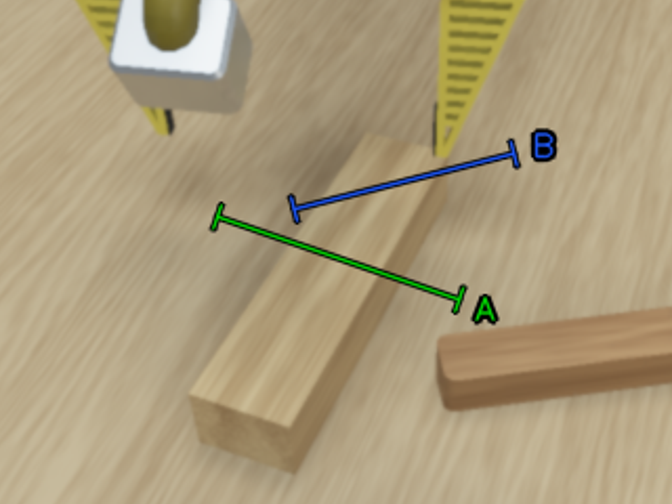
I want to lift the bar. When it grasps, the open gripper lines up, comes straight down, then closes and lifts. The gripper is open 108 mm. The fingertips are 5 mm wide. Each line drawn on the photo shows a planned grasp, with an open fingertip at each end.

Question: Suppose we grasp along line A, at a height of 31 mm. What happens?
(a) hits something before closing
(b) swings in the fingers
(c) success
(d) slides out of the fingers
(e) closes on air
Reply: e
